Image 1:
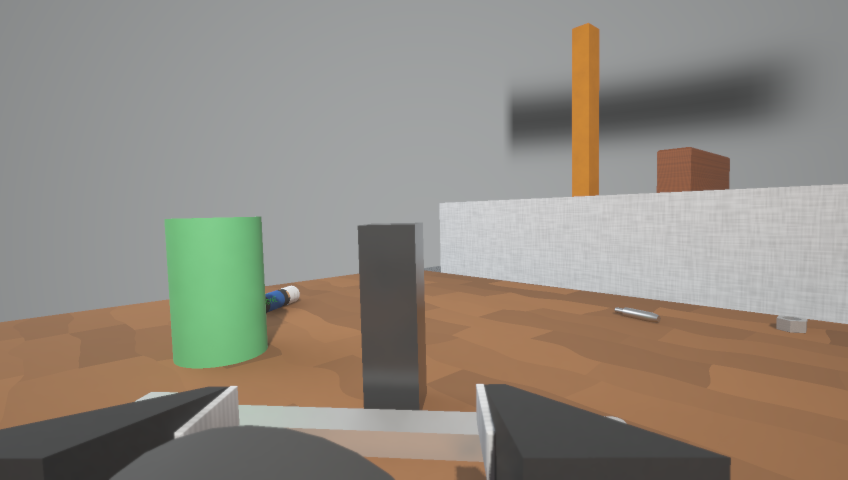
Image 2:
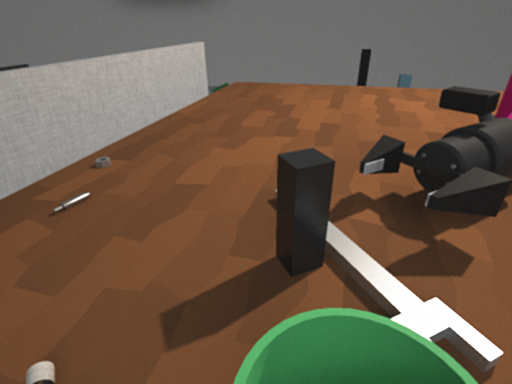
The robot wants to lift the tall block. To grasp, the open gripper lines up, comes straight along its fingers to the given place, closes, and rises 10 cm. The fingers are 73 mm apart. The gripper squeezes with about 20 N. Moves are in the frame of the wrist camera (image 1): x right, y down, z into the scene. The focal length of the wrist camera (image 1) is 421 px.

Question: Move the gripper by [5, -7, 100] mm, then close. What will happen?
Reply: It's held firmly, and lifts cleanly.

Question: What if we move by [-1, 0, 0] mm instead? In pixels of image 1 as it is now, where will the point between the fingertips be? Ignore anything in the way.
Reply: [354, 404]

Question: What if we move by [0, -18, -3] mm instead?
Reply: [354, 347]
